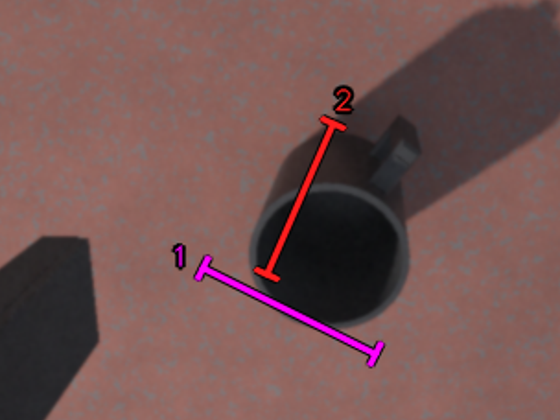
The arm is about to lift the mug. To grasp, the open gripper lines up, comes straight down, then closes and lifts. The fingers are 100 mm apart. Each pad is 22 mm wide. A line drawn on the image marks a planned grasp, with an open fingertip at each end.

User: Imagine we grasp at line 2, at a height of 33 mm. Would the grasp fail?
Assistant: No.
